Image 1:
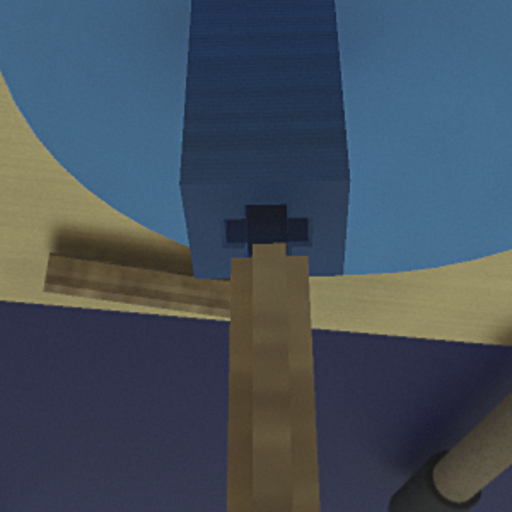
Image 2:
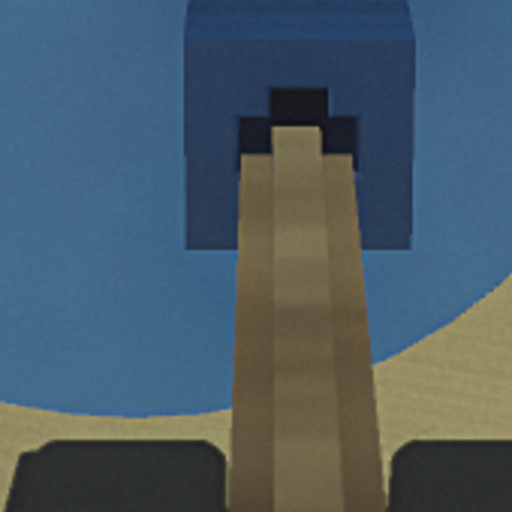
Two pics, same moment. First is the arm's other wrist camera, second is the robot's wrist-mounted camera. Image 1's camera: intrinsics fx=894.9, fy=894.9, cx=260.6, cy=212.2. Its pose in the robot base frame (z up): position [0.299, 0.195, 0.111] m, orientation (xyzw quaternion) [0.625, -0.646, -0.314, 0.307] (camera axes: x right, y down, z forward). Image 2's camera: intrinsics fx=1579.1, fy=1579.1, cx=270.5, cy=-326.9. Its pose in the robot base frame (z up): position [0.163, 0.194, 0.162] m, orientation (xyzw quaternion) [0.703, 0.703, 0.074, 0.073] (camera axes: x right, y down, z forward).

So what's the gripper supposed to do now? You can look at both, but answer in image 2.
It's lined up and straight, so guide it straight in.
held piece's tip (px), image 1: (269, 265)
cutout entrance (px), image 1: (266, 233)
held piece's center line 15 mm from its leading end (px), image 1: (271, 397)
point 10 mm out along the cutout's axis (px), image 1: (267, 312)
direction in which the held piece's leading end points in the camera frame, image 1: [-0.01, -0.79, 0.61]
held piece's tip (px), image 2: (296, 176)
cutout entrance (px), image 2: (299, 146)
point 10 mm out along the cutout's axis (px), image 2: (301, 219)
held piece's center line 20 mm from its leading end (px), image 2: (301, 351)
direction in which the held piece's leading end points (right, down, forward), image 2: [0.00, -0.21, 0.98]
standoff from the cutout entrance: 4 mm
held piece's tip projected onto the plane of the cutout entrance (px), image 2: (295, 146)
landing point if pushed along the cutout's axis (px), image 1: (269, 233)
